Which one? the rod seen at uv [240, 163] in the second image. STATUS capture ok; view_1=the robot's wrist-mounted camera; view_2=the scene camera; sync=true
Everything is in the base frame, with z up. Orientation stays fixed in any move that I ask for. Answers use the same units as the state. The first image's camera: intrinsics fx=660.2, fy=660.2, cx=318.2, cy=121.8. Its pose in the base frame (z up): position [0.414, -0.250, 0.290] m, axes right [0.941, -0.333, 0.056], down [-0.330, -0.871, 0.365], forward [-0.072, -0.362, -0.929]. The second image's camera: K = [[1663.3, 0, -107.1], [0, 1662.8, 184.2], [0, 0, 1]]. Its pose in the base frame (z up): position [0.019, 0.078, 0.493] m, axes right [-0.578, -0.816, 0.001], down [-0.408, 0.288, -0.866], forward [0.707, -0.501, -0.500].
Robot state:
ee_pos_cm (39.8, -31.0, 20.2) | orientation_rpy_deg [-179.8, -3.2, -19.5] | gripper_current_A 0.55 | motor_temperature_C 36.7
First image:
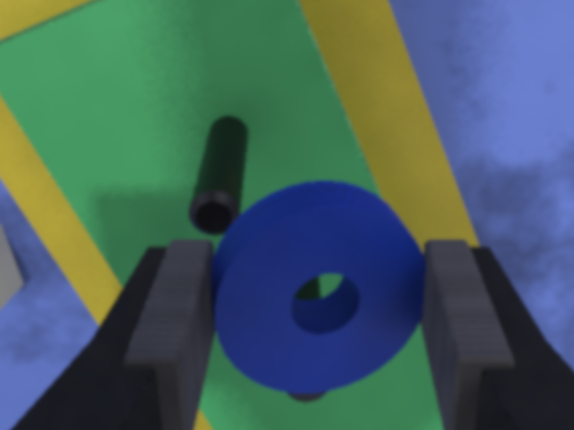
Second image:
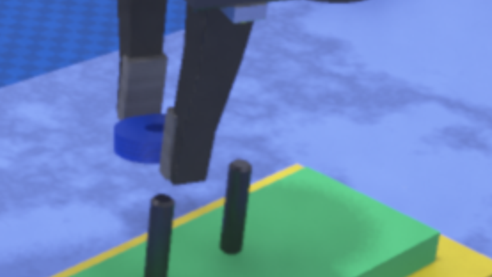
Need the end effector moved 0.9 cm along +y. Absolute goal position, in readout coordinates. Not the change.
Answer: (39.8, -30.1, 20.2)

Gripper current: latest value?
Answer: 0.55 A
